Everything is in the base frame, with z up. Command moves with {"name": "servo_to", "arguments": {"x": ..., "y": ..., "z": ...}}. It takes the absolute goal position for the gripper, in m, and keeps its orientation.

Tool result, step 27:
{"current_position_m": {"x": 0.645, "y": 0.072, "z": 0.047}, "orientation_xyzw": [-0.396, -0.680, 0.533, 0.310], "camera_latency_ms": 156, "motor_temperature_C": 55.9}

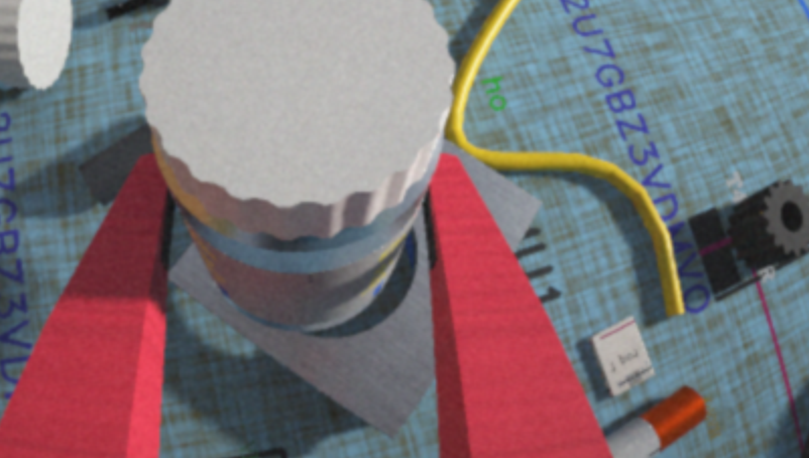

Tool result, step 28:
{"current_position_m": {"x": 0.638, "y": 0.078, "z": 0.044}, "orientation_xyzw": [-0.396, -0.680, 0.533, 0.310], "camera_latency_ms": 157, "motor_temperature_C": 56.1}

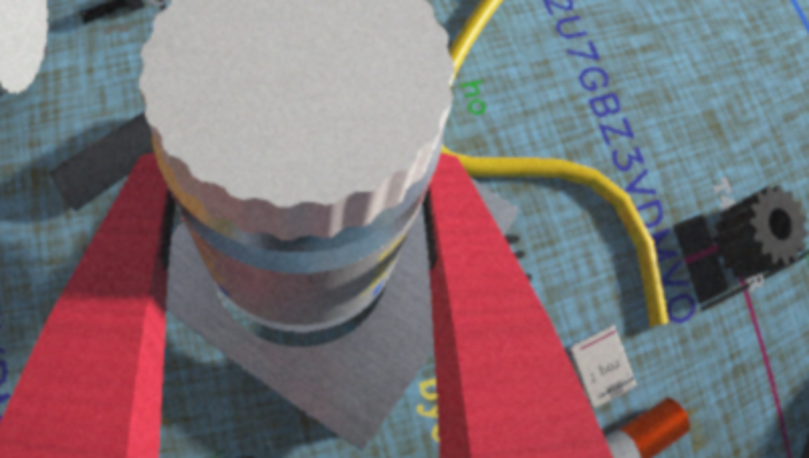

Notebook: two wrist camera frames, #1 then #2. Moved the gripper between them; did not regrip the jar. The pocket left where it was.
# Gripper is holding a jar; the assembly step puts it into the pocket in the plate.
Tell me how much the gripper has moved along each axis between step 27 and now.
{"x": -0.007, "y": 0.006, "z": -0.003}
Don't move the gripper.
{"name": "servo_to", "arguments": {"x": 0.638, "y": 0.078, "z": 0.044}}
